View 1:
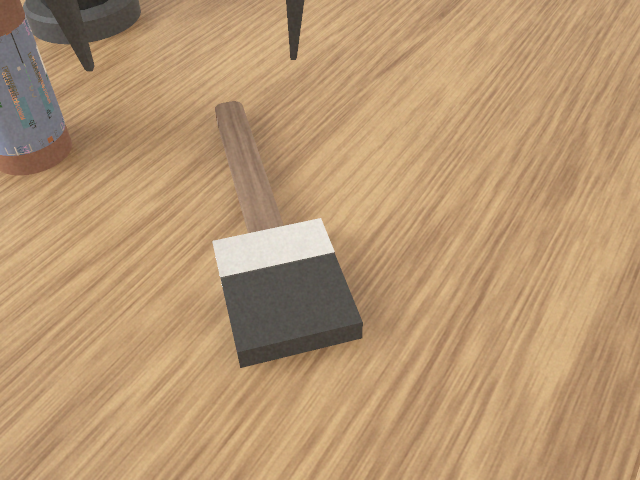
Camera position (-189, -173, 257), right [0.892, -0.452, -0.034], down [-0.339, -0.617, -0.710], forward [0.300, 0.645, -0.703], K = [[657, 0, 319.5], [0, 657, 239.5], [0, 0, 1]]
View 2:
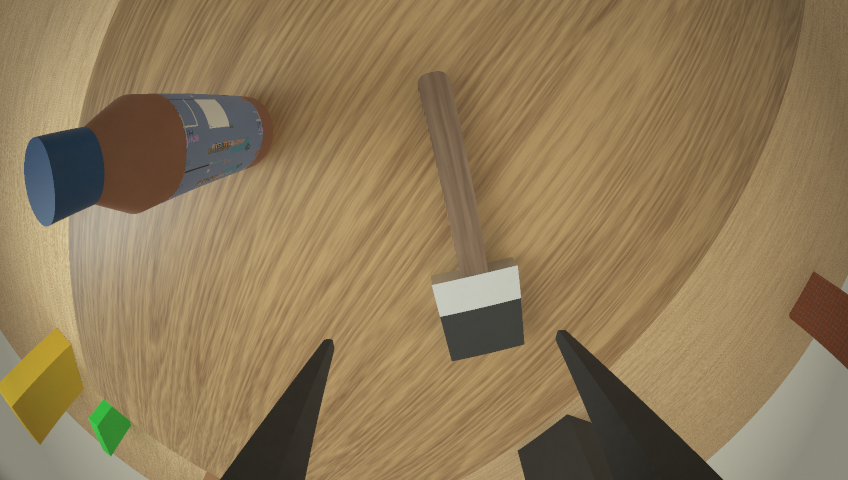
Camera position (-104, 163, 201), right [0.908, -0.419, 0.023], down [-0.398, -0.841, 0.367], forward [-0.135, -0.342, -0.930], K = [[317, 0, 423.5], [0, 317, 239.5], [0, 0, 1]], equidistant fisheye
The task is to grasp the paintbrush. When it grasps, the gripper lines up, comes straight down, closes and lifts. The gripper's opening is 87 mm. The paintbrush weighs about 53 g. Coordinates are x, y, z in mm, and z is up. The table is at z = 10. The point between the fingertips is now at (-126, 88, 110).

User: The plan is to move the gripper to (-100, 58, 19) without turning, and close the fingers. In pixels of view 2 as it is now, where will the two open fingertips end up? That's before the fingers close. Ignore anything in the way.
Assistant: (423, 272) and (550, 268)

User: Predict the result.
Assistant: It's held firmly, and lifts cleanly.

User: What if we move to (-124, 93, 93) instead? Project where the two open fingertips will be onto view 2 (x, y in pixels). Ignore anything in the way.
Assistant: (339, 307) and (544, 300)

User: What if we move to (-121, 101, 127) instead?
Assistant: (312, 344) and (580, 333)

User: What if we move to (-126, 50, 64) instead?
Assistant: (388, 338) and (540, 330)

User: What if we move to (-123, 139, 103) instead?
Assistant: (270, 218) and (523, 211)
